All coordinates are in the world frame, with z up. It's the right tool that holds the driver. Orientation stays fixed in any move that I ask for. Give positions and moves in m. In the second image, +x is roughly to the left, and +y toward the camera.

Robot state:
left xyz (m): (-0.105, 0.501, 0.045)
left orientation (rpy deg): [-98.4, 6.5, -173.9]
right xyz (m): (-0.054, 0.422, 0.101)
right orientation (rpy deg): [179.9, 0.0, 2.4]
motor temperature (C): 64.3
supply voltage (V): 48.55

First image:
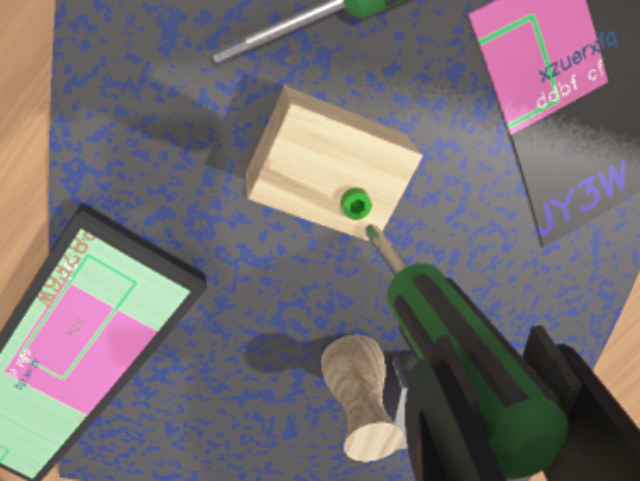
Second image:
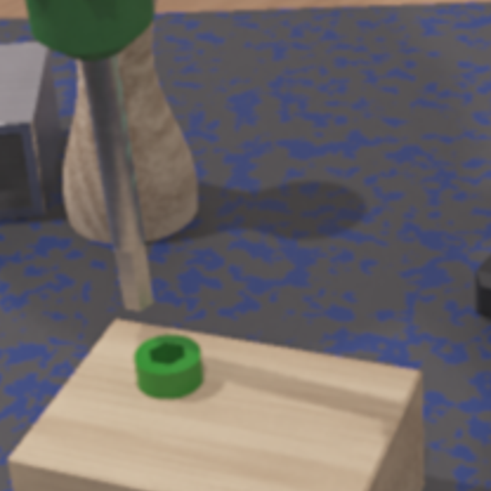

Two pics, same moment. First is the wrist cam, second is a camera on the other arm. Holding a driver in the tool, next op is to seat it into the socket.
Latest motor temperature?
64.3 C
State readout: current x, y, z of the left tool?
(-0.105, 0.501, 0.045)
